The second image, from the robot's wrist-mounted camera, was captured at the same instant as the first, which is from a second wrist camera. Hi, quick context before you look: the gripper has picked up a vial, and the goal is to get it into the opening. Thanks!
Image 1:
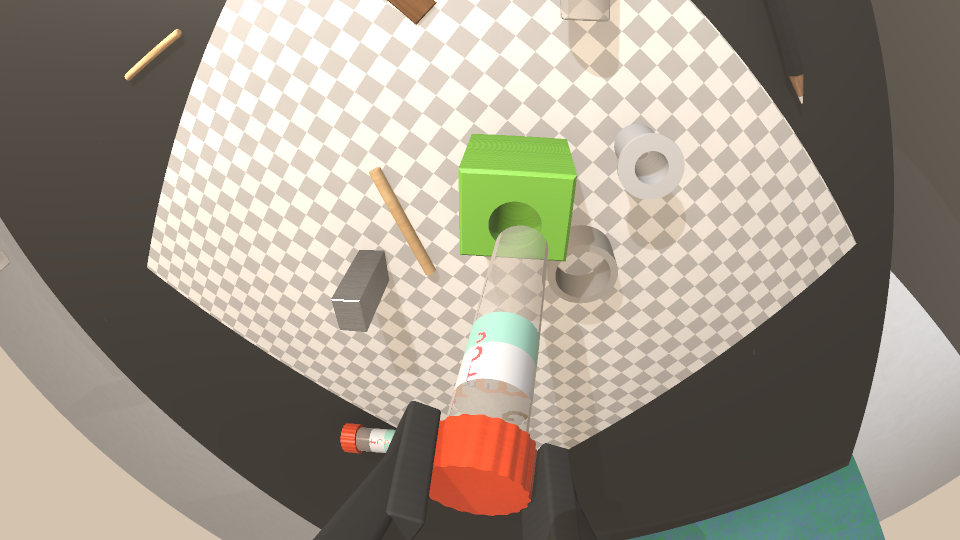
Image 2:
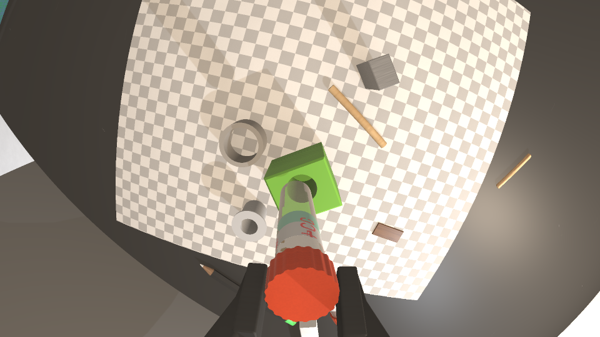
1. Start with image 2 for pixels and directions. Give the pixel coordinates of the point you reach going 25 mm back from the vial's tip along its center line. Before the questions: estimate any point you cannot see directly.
(296, 208)
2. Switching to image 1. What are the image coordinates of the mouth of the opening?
(515, 225)
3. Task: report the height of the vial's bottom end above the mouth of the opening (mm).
14
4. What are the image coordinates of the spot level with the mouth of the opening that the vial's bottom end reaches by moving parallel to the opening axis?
(522, 231)
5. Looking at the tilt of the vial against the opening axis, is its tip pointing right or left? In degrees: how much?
5° right
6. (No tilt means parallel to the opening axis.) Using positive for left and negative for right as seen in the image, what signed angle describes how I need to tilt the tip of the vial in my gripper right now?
5°
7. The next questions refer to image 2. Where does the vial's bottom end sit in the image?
(295, 194)
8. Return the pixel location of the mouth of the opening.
(301, 188)
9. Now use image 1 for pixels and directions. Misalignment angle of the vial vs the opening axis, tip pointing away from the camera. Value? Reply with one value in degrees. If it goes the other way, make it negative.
-1
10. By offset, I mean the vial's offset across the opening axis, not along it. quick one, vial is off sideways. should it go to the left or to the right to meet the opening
to the left
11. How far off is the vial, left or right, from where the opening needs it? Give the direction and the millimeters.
3 mm right
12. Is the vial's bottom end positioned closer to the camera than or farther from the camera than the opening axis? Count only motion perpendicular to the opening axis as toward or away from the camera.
farther
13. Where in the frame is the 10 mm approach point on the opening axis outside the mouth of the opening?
(514, 237)
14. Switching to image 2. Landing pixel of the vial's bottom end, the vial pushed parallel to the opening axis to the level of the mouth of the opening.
(296, 187)
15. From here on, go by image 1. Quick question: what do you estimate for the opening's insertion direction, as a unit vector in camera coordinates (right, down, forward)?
[0.10, -0.56, 0.82]
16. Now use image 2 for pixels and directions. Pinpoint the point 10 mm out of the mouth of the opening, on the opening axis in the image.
(301, 194)
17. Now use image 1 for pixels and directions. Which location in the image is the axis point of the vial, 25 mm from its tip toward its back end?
(515, 284)
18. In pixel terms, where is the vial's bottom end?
(521, 247)
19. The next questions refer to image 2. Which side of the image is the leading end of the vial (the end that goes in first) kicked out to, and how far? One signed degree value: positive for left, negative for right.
4°
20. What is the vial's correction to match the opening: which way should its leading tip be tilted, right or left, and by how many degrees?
Right, 4 degrees
